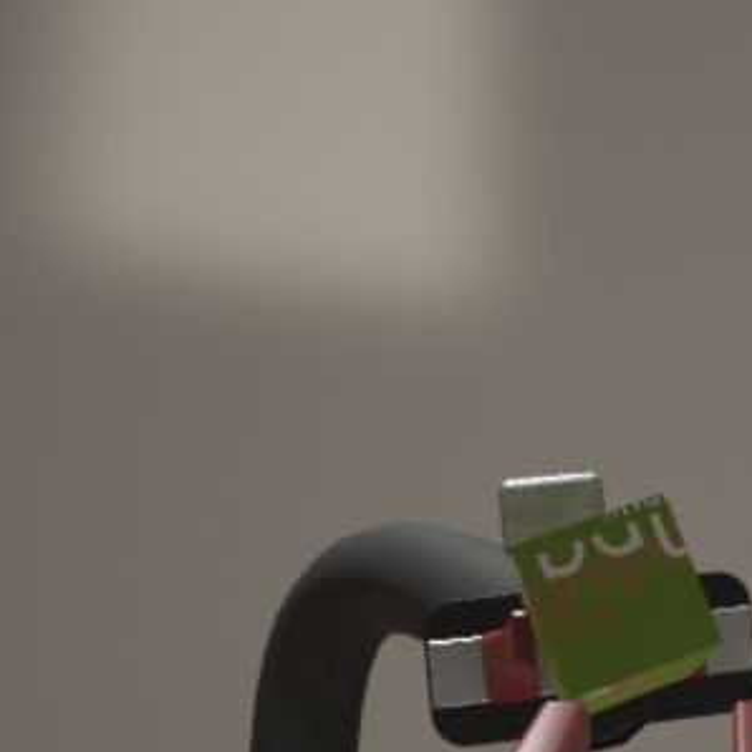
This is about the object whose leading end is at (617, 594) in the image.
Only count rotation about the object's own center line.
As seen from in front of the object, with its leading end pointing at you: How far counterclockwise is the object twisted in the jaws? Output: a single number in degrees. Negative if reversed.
14
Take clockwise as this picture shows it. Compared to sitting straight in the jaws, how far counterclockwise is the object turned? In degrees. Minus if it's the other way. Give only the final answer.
14
